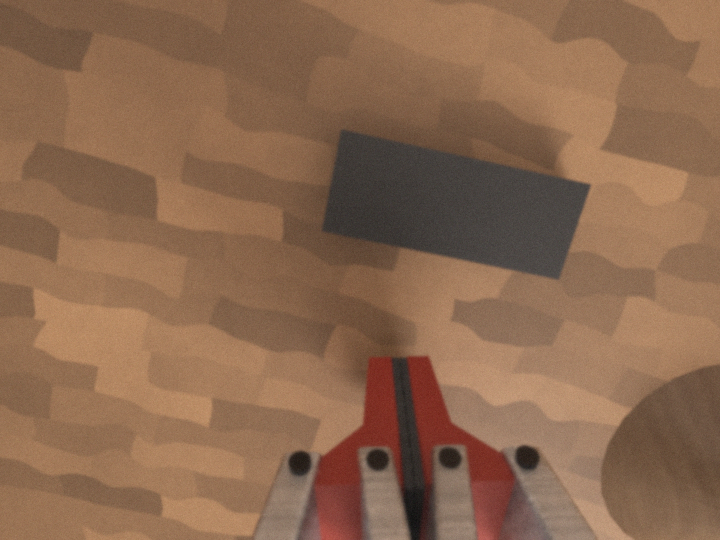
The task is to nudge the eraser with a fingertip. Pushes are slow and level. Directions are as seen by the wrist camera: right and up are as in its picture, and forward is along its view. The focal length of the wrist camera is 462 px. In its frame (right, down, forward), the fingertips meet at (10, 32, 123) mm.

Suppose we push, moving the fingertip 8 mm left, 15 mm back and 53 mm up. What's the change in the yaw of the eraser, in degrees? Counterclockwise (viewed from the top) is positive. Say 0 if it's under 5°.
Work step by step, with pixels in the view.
The push goes from (397, 388) to (367, 179).
In the view, it goes mostly up.
The center of mass is at (449, 204).
The push's line passes left of the center of mass.
Pushing up, left of the center of mass, turns it clockwise.
Answer: -40

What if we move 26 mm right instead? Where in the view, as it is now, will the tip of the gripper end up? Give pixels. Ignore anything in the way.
(496, 388)
